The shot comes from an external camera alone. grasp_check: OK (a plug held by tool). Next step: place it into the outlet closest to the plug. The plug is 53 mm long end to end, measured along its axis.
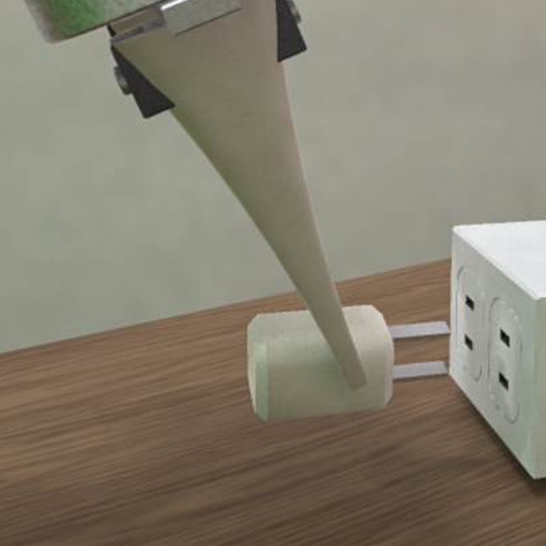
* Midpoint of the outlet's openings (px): [504, 359]
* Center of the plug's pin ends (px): [447, 349]
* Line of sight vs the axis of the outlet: 71°
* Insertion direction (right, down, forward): [0.95, -0.04, 0.32]
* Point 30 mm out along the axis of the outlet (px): [399, 370]
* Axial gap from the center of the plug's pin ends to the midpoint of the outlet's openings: 15.9 mm
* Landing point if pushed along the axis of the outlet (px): [501, 343]
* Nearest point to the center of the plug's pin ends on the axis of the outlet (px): [449, 365]
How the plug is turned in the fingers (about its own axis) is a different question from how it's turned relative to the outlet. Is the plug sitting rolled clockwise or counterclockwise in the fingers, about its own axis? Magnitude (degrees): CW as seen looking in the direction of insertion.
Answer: 11° clockwise
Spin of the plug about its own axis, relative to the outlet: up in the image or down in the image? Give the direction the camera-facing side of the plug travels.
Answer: Down
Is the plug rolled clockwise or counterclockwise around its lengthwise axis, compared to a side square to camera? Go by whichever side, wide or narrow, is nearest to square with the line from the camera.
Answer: Clockwise
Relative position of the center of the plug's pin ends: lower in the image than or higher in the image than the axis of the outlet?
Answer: Higher
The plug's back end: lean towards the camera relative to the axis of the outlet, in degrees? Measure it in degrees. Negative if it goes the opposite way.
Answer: -2
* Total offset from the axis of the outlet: 4.6 mm
